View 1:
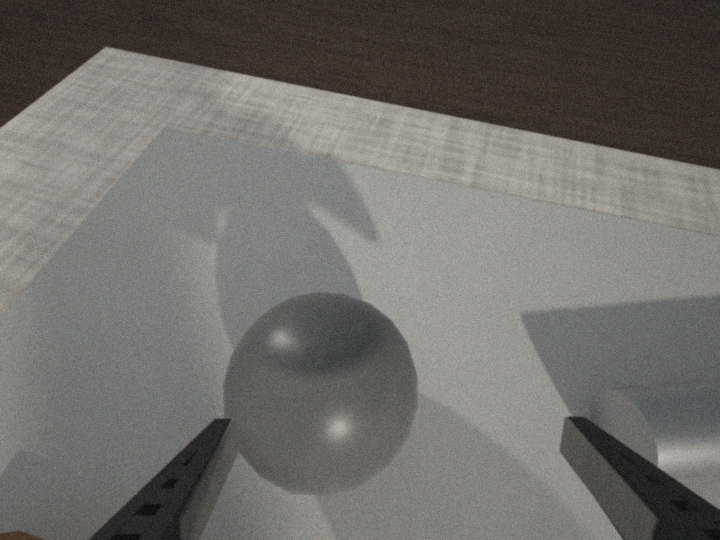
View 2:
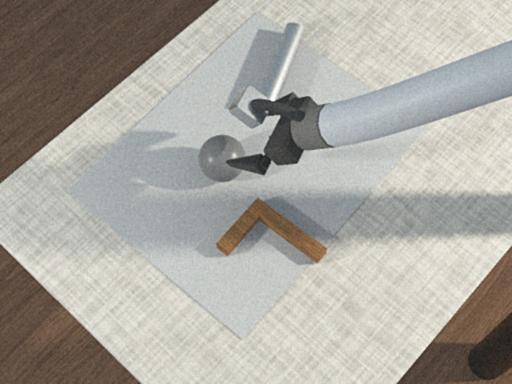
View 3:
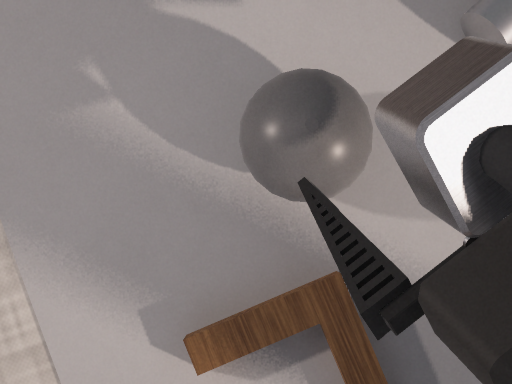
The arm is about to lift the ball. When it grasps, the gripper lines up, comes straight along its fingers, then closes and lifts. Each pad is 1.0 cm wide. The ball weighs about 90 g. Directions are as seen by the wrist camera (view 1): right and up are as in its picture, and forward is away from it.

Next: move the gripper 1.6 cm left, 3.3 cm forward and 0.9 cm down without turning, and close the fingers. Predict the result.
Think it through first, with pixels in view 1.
Open fingertips: [221, 416] and [457, 415]
Their height above the table: 3.6 cm
Way in: clear.
The fingers overlap it by 2.3 cm from their tips.
Width at the pads: 6.1 cm
Once gripped, the pads press on it about 20° from head-on.
Weight: about 90 g
Center of mass: [323, 385]
The pads can hold that.
Answer: It's held firmly, and lifts cleanly.
